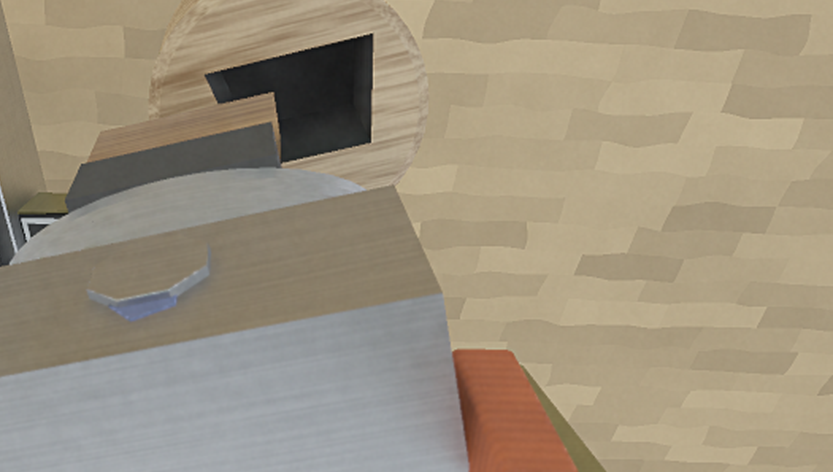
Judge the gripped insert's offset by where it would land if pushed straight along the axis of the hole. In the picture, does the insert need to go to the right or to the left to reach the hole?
It needs to go to the right.
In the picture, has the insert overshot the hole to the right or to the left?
It has overshot to the left.
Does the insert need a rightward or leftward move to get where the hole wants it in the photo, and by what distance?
Rightward, 20.0 mm
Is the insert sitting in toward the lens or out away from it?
out
